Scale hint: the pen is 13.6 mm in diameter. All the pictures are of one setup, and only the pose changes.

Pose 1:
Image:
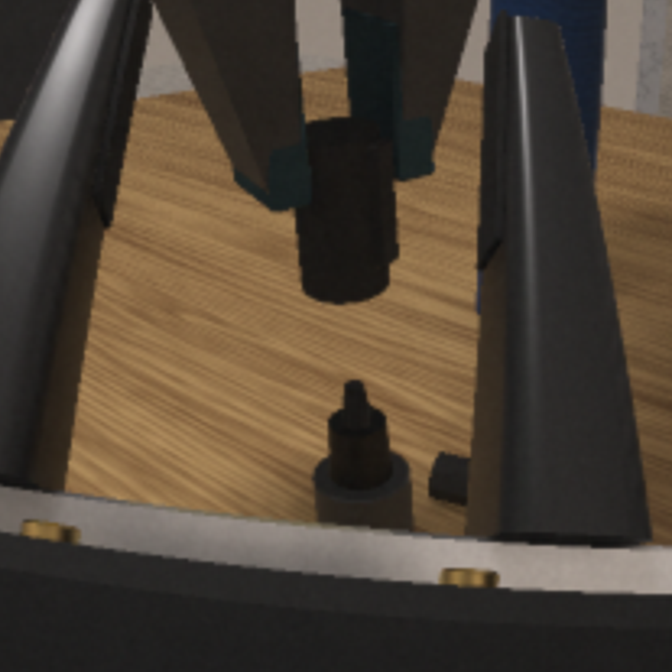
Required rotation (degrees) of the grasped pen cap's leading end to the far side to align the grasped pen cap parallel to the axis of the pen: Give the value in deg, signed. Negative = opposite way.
0.0

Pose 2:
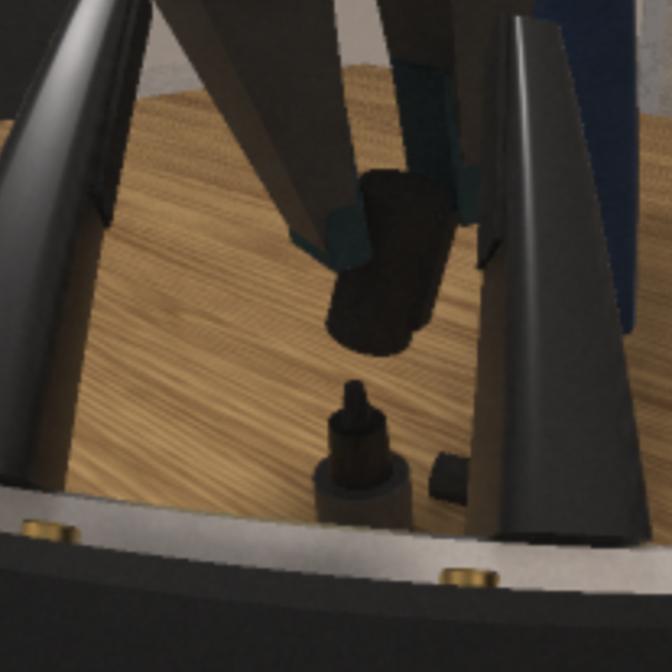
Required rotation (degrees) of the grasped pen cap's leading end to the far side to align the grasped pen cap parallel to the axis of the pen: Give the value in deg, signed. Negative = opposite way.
-4.1

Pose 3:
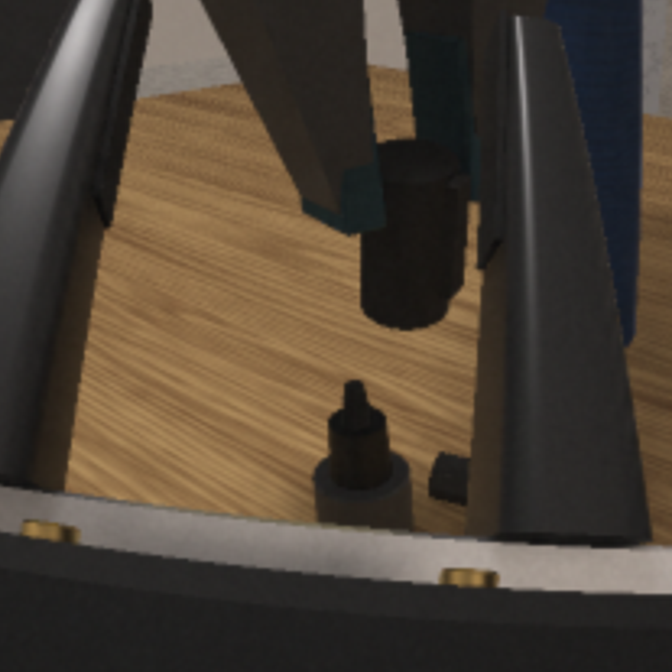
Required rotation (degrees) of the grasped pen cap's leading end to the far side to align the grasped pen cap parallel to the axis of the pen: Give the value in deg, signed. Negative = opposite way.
-8.8

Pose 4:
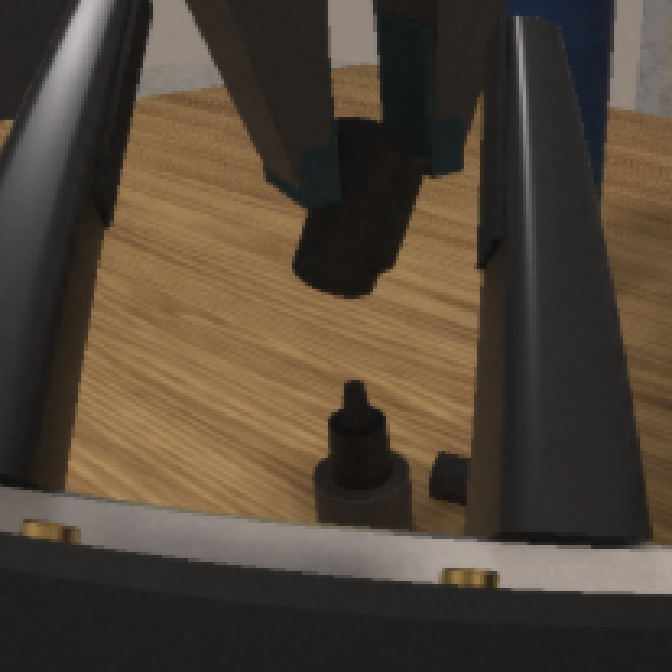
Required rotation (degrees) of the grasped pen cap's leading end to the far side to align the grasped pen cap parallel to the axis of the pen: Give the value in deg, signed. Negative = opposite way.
-0.7

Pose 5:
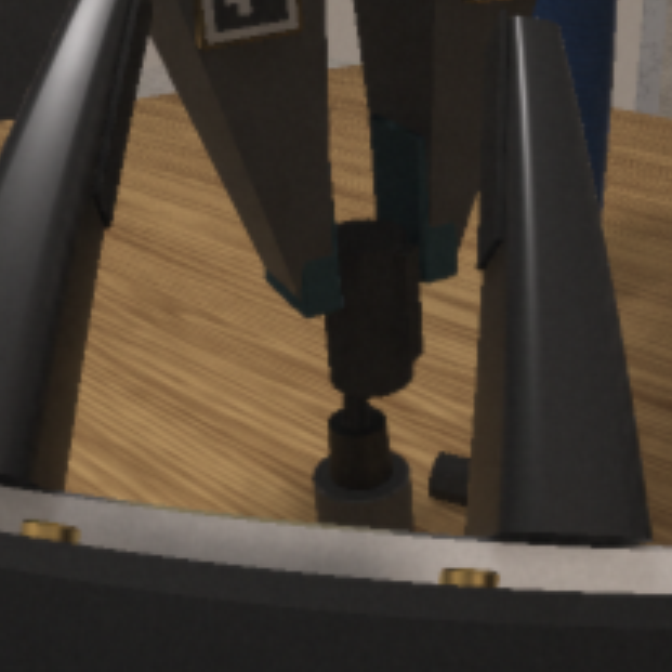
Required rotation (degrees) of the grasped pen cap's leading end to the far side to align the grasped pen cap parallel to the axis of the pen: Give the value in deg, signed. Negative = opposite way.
0.0

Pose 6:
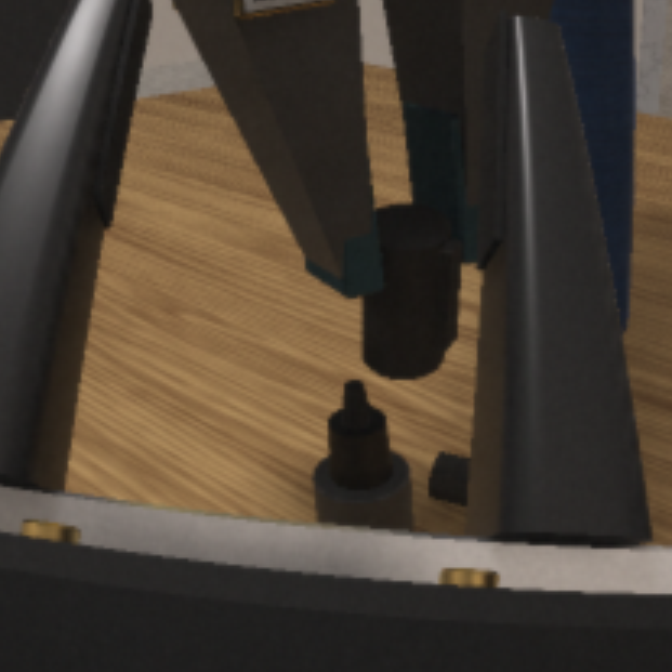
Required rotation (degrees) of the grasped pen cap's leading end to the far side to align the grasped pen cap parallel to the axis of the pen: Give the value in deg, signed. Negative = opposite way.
-8.9

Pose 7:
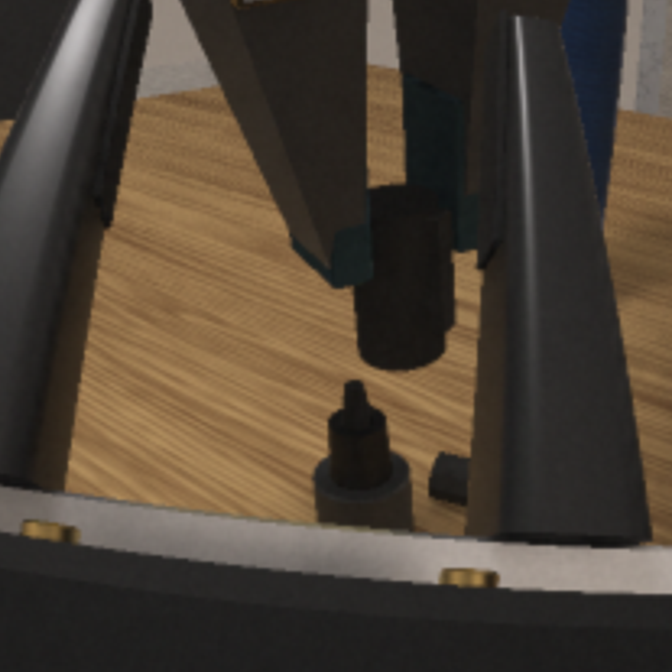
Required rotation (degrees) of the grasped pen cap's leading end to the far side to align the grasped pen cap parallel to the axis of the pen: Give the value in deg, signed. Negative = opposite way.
-0.3

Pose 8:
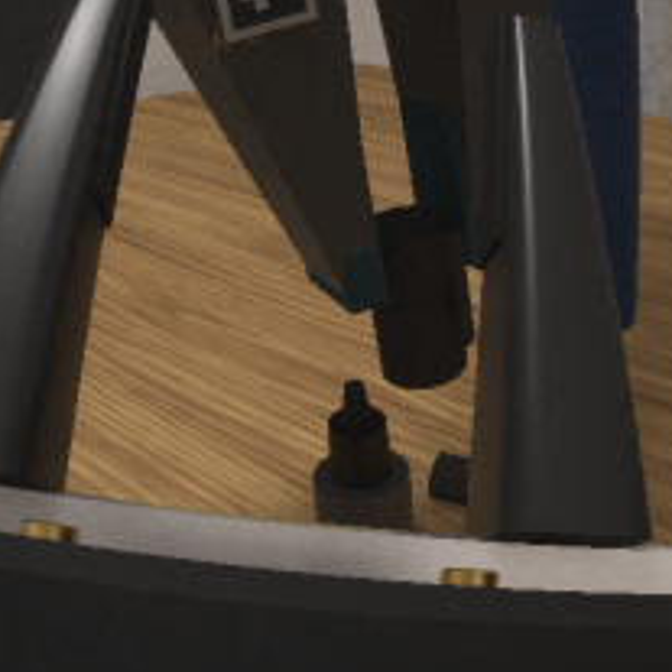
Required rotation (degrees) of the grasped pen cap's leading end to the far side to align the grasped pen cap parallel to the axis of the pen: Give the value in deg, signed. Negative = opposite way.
-1.0
